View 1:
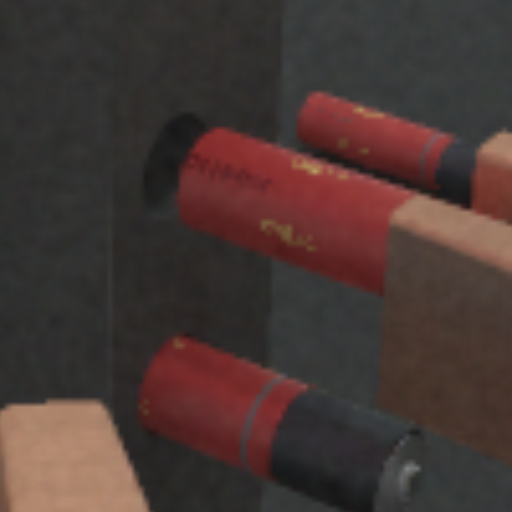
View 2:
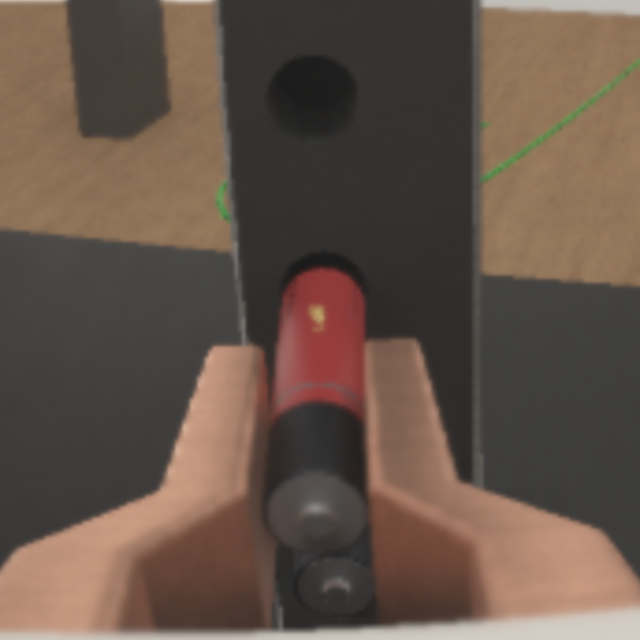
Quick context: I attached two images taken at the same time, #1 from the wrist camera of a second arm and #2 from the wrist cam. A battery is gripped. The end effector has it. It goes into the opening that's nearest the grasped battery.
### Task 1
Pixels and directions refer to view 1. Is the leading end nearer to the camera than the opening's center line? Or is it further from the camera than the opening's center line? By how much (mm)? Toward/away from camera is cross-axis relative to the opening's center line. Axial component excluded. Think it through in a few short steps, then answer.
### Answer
View 1: leading end at (204, 177), opening at (175, 167)
View 2: leading end at (323, 304), opening at (324, 291)
Let g be the gap along the axis, d the offset away from view 1's camera, and s the offset downward in view 1
s ≈ 0.0 mm
In view 1 it looks 3.1 mm out along the axis: 0.86 g + 0.51 d = 3.1
In view 2 it looks 0.0 mm across the axis (right is positive): 0.89 d - 0.45 s = 0.0
Solving: g = 3.6 mm, d = 0.0 mm
Answer: 0.0 mm
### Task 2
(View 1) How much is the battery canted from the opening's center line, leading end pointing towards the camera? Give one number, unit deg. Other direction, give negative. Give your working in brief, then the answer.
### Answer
Leading end at (204, 177)
20 mm back along its center line: (375, 236)
If it were straight, that would be at (375, 236)
The difference has a component of 0.0 px nearer to the camera
At about 4.48 px/mm, that's 0.0 / 4.48 = 0.0 mm
Its back end leans asin(0.0 / 20) = 0° that way
Answer: 0
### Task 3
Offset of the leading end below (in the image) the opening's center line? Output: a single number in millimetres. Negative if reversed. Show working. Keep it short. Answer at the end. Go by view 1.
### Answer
Leading end at (204, 177), opening at (175, 167)
Gap along the axis ≈ 3.6 mm
Pushed straight in, it lands at (175, 167)
Its miss has a component of 0.0 px toward the bottom of the picture
Scale that way ≈ 9.83 px/mm
Offset = 0.0 / 9.83 = 0.0 mm
Answer: 0.0
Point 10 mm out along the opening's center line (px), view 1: (257, 195)
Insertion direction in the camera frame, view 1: [-0.80, -0.26, 0.55]
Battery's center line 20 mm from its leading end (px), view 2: (320, 385)
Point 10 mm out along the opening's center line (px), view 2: (322, 328)
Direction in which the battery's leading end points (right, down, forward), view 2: [-0.12, -0.35, 0.93]
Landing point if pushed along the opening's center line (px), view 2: (324, 291)
